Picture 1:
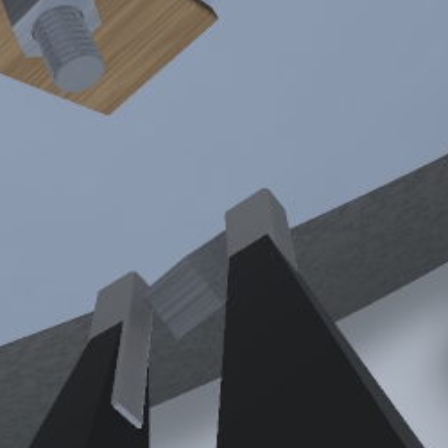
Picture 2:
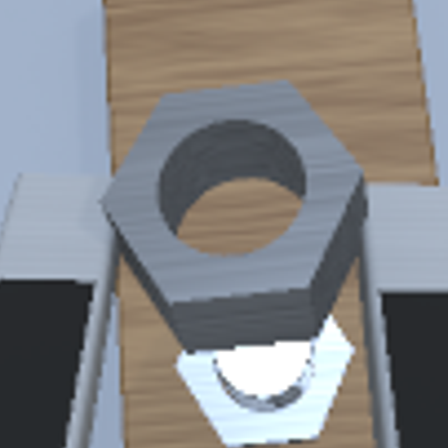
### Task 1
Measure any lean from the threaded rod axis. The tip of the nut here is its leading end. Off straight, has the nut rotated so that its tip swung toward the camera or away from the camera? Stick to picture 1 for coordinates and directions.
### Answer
Toward the camera

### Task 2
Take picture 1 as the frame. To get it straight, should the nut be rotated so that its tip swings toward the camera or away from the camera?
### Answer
Away from the camera

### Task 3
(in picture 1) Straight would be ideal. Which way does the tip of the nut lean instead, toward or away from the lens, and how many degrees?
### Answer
Toward the lens, 14.5°

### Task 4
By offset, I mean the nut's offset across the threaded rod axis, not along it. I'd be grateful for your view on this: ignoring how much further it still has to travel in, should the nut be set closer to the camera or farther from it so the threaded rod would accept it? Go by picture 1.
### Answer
closer

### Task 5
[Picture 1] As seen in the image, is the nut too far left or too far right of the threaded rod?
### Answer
Too far right

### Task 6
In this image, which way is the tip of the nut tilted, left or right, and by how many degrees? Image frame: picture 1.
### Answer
Left, 11.4 degrees

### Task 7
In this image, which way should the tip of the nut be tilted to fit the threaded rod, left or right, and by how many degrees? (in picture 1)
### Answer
Right, 11.4 degrees
